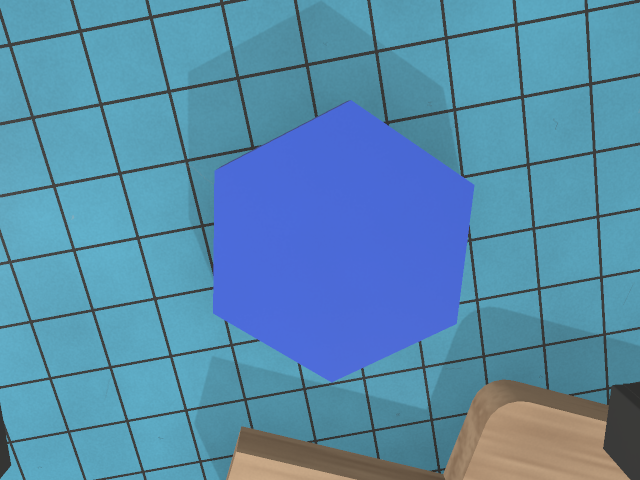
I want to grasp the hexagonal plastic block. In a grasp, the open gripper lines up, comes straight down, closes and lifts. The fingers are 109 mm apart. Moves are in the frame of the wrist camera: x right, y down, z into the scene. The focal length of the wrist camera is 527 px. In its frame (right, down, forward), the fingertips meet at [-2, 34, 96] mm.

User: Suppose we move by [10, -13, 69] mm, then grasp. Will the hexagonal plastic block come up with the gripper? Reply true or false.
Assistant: true

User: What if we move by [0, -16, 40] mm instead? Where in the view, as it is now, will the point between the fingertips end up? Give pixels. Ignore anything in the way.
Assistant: [313, 308]

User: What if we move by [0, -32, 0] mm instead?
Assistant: [310, 247]

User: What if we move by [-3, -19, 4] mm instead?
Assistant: [293, 317]
